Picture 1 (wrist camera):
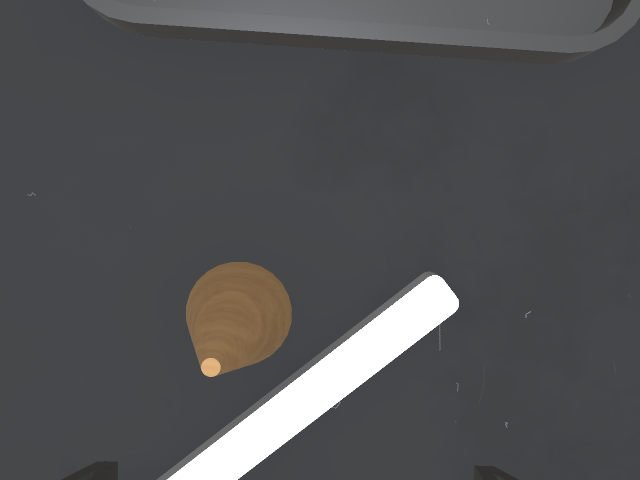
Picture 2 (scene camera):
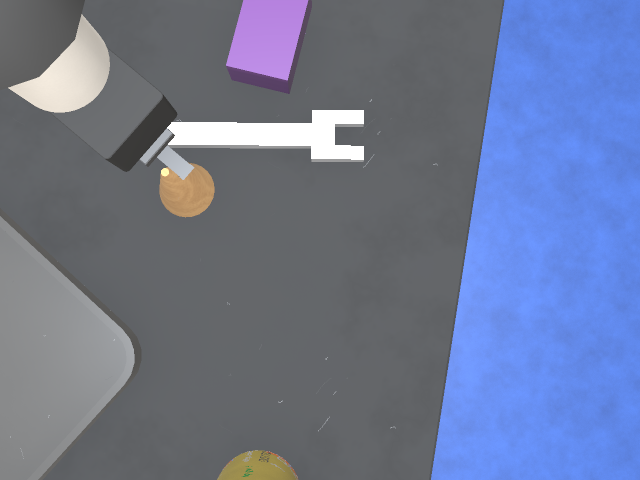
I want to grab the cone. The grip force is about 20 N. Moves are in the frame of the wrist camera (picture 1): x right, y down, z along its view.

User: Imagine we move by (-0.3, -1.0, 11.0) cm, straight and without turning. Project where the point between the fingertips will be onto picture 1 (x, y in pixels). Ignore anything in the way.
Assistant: (300, 340)

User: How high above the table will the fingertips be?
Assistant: 1.0 cm

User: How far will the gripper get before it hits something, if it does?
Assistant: About 8.5 cm

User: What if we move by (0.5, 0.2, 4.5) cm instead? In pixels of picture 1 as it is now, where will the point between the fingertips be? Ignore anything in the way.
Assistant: (321, 419)
